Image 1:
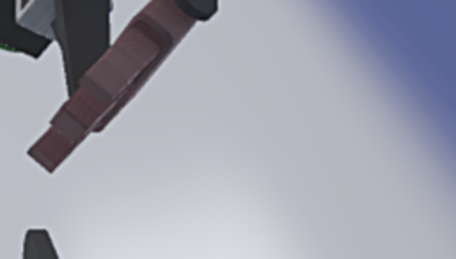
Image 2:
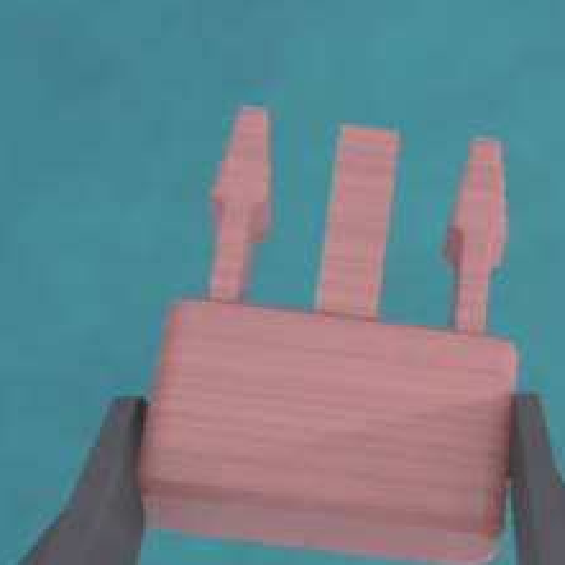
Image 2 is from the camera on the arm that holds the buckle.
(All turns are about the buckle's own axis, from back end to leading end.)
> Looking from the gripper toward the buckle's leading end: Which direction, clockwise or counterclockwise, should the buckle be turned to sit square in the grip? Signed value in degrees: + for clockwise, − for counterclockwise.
-5
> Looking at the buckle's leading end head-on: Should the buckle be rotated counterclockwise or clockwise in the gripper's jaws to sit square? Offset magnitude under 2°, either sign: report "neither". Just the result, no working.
clockwise
